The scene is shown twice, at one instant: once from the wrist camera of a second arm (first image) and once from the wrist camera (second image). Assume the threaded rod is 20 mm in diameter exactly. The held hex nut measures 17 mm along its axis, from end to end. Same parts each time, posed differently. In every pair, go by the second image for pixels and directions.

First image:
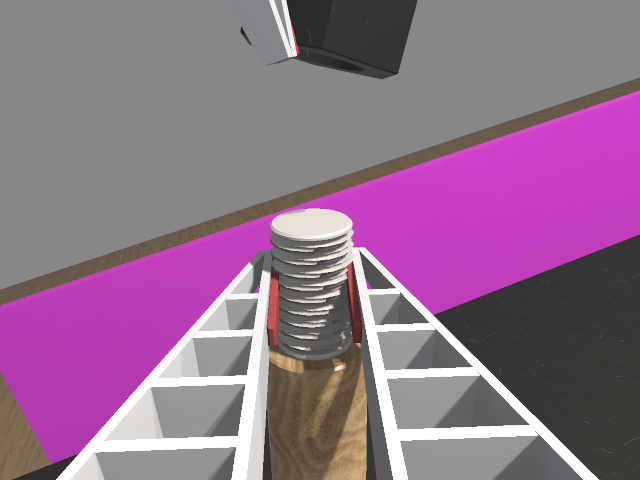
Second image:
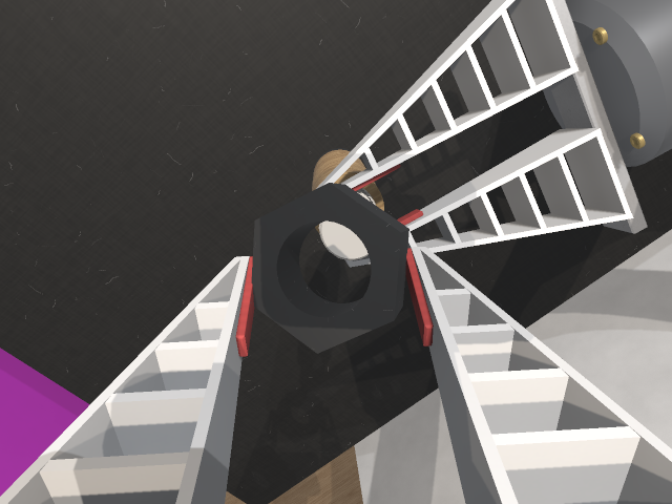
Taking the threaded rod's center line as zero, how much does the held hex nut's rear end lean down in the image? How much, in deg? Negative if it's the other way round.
-10
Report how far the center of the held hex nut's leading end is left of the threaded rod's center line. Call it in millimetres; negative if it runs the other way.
4.6
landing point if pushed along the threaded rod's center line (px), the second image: (336, 228)
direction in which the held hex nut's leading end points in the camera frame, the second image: [0.23, -0.09, 0.97]
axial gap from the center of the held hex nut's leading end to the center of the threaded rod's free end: 35.5 mm

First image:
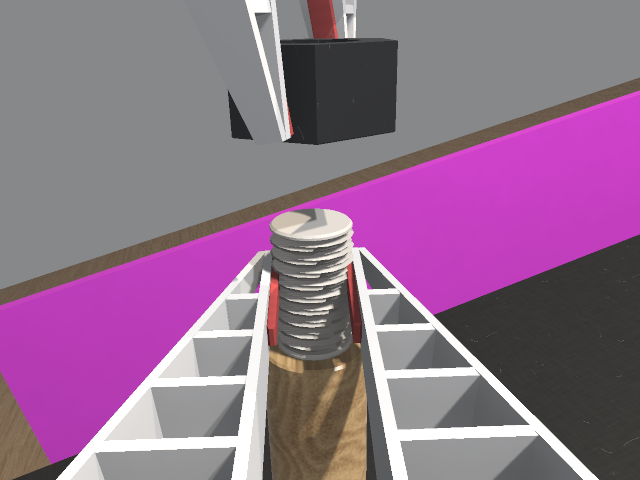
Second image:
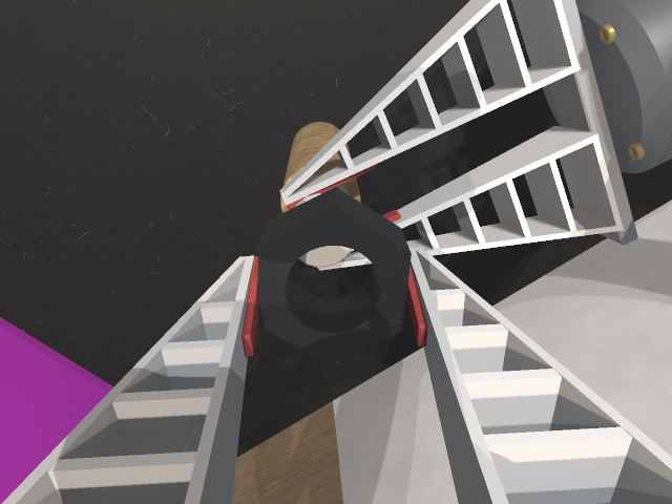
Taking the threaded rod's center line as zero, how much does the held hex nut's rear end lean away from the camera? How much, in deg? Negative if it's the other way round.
0
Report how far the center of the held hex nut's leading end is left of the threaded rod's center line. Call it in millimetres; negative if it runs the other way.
-2.4
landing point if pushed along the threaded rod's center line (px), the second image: (329, 229)
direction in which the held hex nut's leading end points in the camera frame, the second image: [-0.03, -0.37, 0.93]
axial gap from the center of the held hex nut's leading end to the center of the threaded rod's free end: 22.2 mm
